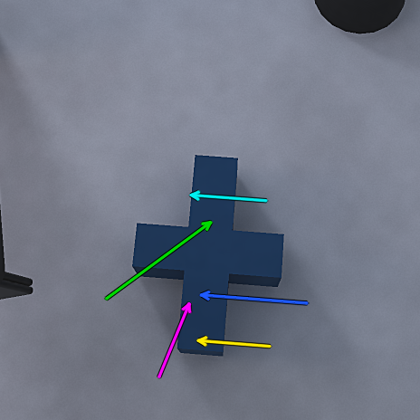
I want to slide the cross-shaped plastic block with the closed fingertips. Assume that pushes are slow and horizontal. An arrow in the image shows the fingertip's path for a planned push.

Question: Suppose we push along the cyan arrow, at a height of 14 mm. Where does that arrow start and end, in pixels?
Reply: From (266, 200) to (191, 195)

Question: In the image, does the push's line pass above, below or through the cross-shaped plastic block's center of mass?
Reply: Above it

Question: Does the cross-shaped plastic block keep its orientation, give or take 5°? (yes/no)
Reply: no
